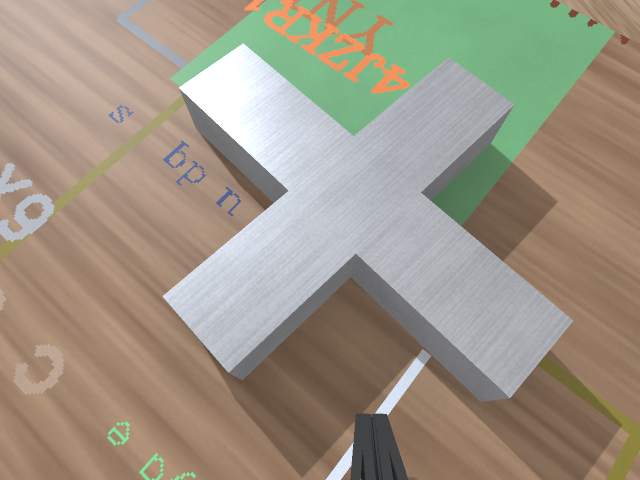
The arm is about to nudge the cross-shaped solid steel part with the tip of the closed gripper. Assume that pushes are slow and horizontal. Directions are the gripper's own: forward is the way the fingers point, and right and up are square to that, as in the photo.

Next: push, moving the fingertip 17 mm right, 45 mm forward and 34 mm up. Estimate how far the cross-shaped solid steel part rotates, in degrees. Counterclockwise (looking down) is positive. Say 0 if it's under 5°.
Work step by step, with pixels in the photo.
The push goes from (370, 422) to (422, 212).
In the photo, it goes mostly up.
The center of mass is at (352, 207).
The push's line passes right of the center of mass.
Pushing up, right of the center of mass, turns it counterclockwise.
Answer: 25

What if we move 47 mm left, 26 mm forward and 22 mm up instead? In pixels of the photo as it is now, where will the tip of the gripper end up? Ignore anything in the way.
(192, 284)
